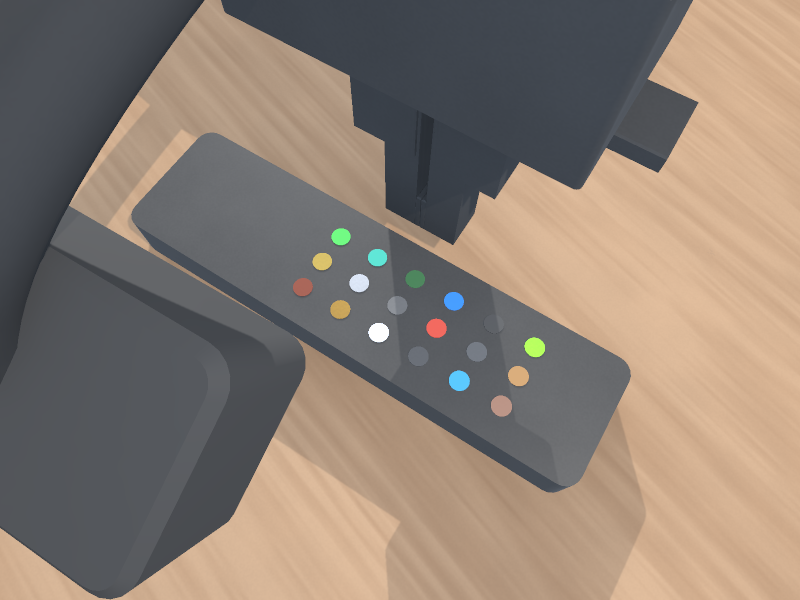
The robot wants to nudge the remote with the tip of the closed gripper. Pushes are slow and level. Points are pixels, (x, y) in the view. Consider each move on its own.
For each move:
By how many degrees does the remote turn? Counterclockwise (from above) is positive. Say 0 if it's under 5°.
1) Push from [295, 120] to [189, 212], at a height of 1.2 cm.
20
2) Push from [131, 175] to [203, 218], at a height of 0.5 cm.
0
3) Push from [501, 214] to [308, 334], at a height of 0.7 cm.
0
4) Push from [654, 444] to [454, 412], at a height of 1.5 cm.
-10
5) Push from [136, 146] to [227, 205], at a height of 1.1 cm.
0
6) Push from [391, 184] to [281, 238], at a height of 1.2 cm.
18
